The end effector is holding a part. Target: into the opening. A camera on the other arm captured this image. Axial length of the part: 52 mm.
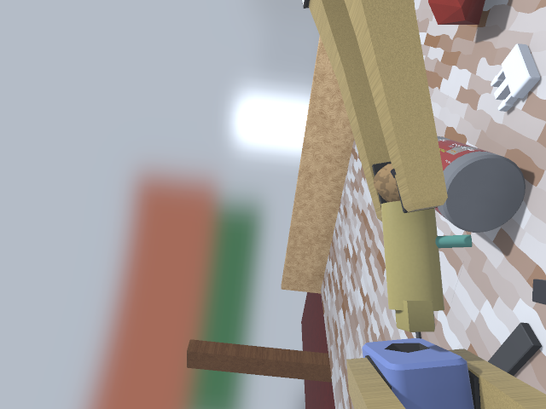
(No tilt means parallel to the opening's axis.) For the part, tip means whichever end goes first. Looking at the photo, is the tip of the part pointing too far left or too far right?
It's pointing too far left.
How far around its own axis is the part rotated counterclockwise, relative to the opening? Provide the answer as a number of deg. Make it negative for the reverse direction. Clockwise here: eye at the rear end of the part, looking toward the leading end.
-26
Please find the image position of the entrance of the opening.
(406, 347)
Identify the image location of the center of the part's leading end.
(417, 329)
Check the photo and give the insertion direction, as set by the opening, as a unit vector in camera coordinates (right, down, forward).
[0.08, 0.98, -0.16]
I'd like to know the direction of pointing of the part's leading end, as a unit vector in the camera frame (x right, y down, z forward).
[0.02, 0.99, -0.16]
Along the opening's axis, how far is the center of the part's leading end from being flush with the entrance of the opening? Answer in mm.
6.1 mm
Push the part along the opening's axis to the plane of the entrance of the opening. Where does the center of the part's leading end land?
(420, 350)
